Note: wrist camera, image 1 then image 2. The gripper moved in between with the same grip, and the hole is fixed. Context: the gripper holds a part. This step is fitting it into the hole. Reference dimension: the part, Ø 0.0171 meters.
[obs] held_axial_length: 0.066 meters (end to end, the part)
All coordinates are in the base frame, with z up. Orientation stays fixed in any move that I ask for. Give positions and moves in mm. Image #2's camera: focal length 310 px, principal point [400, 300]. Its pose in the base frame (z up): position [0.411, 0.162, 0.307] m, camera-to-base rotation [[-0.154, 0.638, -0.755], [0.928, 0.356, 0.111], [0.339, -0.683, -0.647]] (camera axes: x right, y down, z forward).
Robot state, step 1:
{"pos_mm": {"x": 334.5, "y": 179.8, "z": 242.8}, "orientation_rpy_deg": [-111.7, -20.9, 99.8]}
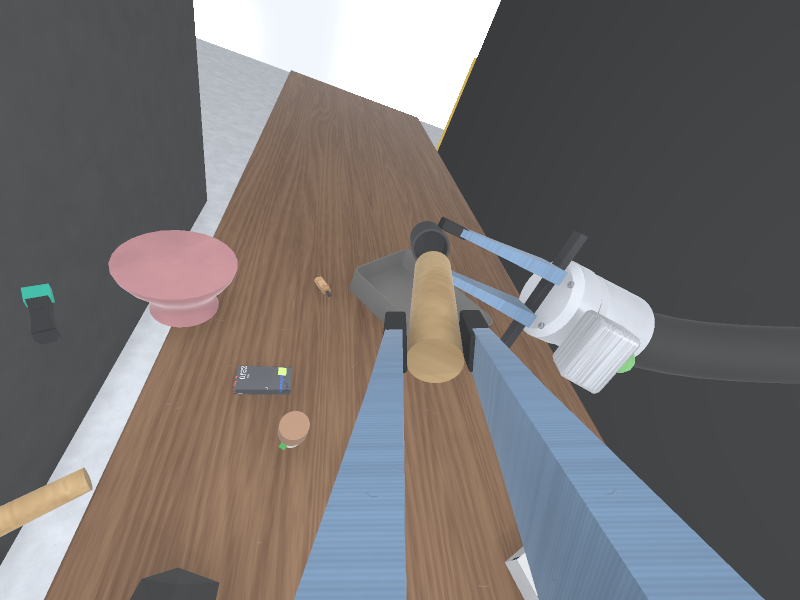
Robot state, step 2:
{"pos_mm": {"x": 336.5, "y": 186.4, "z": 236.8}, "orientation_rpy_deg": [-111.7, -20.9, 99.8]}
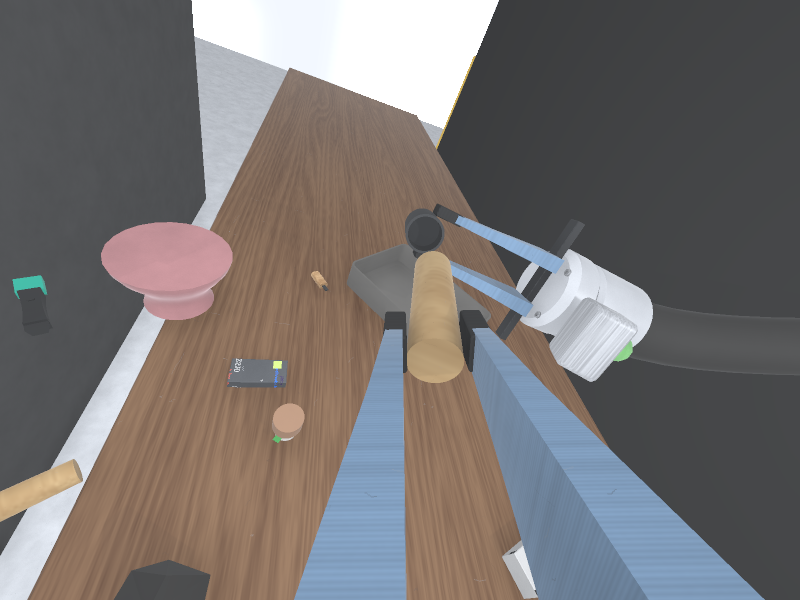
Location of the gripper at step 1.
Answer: {"x": 334.5, "y": 179.8, "z": 242.8}
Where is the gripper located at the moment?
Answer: {"x": 336.5, "y": 186.4, "z": 236.8}
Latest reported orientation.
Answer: [-111.7, -20.9, 99.8]
